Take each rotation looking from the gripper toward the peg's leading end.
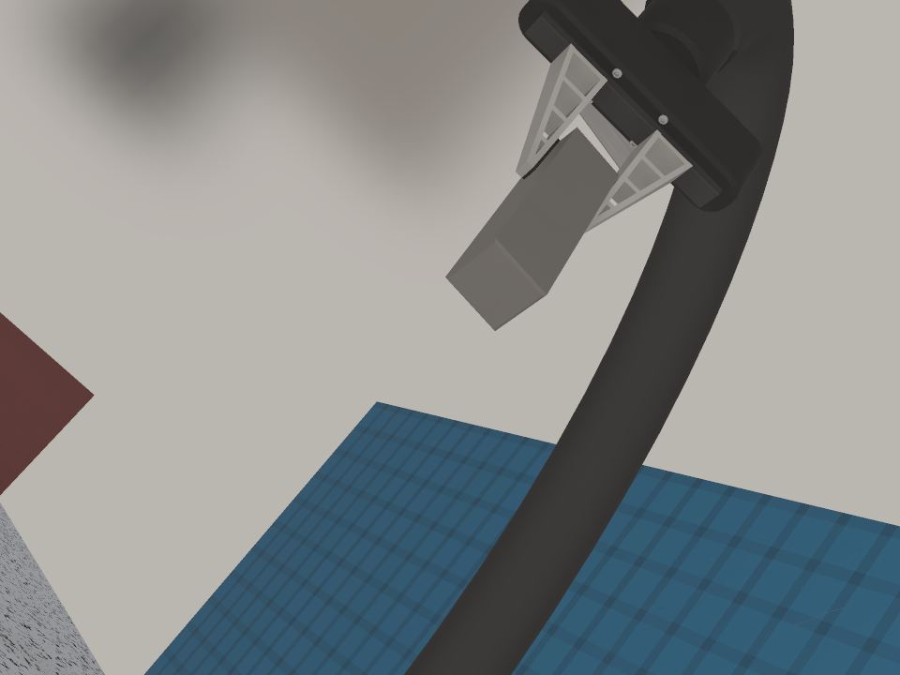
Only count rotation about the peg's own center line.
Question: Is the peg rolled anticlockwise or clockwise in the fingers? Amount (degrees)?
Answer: anticlockwise, 5 degrees
